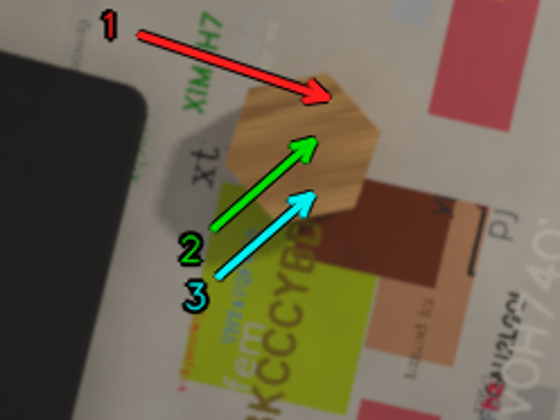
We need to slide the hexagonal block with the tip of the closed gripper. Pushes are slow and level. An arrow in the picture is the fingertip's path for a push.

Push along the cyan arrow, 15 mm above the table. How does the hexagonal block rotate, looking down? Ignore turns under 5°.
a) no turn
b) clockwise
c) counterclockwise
c
